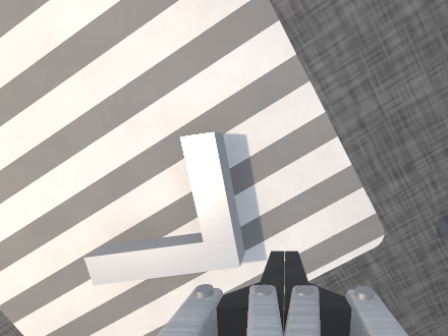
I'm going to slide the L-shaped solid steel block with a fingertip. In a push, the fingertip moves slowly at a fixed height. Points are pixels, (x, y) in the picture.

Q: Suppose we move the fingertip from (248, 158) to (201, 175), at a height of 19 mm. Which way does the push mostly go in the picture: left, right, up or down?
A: left

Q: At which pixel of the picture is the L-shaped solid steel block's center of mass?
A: (186, 229)

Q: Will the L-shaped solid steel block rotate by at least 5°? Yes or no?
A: Yes
